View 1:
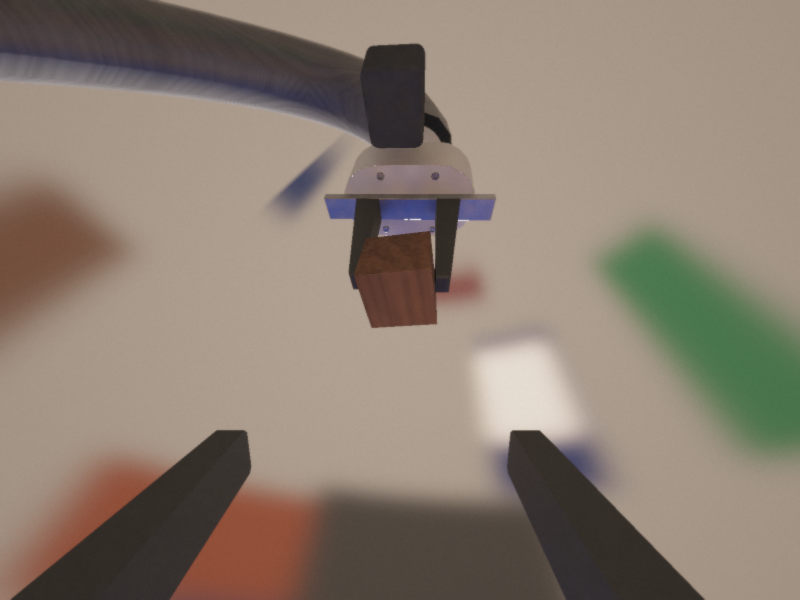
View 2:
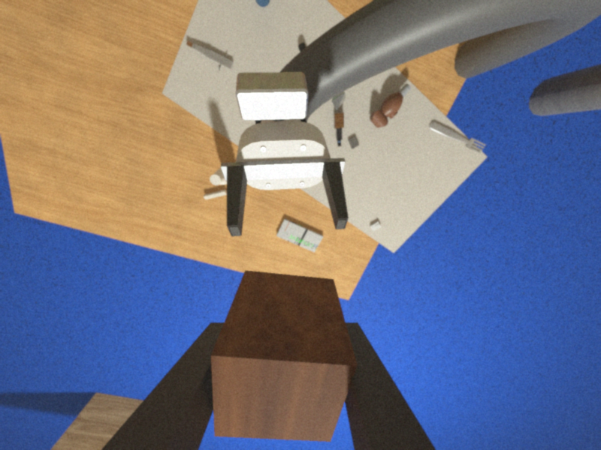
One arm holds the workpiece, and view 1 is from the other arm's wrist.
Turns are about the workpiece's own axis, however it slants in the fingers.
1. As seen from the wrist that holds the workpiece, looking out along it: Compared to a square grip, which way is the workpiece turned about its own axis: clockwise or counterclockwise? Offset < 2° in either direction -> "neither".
Clockwise
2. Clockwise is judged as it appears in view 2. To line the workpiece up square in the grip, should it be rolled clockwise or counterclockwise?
Counterclockwise
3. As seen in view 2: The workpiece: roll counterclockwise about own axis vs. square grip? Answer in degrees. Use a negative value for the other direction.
-7.6
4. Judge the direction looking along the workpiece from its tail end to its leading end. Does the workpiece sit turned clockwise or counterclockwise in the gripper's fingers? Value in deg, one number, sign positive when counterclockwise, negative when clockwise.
-7.6
